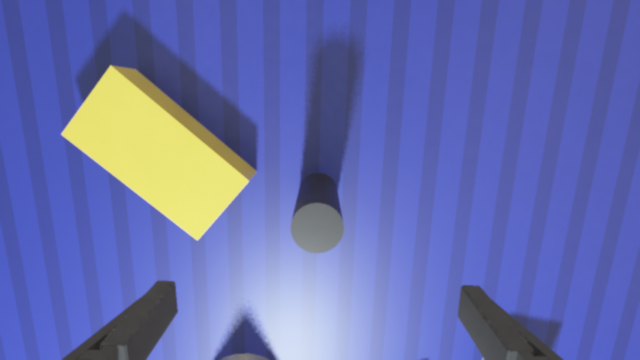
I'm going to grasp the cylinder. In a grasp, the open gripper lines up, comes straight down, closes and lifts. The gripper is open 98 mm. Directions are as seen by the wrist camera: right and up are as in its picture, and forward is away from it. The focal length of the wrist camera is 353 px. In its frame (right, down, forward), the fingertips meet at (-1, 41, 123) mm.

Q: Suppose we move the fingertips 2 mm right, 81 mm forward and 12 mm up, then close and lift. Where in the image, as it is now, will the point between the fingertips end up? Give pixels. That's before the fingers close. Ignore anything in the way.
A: (322, 231)

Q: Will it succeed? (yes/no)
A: no
